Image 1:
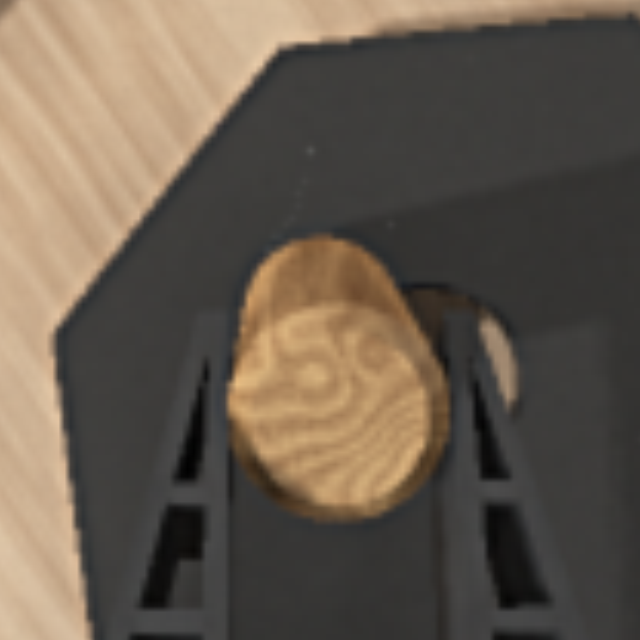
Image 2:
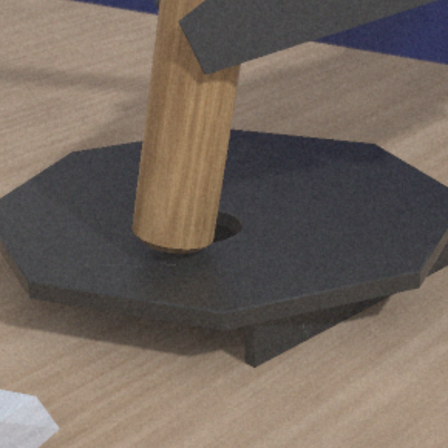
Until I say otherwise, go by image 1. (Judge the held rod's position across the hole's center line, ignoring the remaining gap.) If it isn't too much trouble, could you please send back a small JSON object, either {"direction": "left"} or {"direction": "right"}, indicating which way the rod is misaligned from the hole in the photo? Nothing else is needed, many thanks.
{"direction": "left"}
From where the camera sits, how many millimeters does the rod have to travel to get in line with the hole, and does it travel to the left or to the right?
14.2 mm, to the right
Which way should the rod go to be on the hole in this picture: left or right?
right
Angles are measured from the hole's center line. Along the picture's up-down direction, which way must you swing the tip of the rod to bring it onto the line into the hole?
Downward
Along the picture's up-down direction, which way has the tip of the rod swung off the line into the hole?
Upward
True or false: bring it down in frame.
True
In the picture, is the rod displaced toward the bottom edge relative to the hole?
No
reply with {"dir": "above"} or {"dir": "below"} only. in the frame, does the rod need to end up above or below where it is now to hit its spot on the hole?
{"dir": "below"}
